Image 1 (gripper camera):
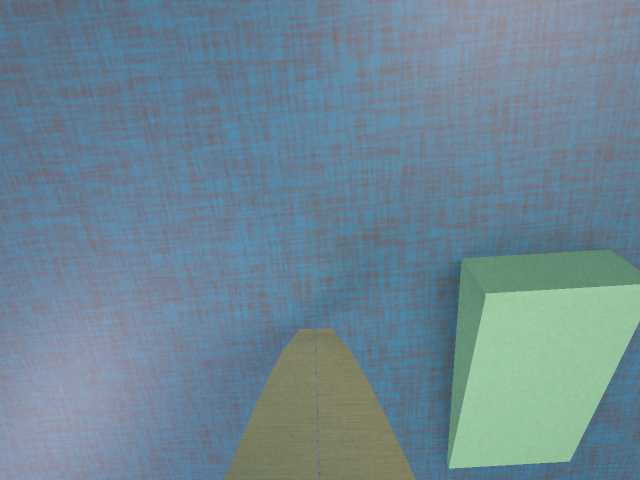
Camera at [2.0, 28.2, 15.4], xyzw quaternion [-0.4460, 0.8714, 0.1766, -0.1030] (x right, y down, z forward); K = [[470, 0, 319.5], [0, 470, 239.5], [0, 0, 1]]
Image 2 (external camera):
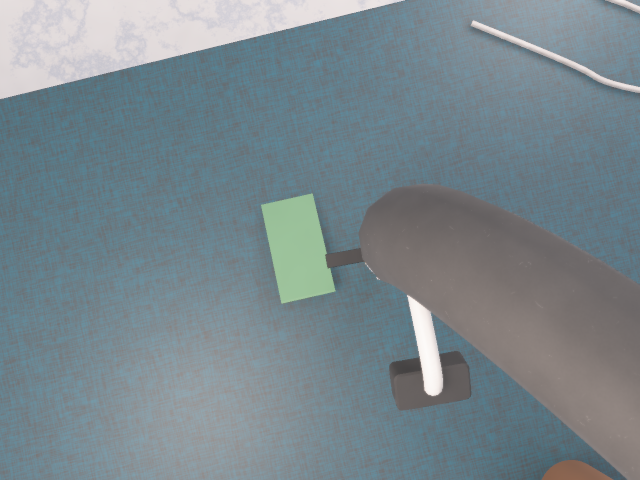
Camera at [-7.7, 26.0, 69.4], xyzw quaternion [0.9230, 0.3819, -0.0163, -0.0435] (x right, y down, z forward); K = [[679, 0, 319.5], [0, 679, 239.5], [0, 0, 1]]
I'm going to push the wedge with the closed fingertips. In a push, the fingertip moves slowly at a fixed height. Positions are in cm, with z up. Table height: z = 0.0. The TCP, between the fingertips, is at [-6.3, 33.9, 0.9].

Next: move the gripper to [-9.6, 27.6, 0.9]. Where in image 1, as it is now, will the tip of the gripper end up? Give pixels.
[510, 310]

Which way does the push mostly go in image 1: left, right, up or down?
right

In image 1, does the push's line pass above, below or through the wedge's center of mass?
Above it

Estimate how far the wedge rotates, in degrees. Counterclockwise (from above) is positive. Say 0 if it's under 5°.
-22
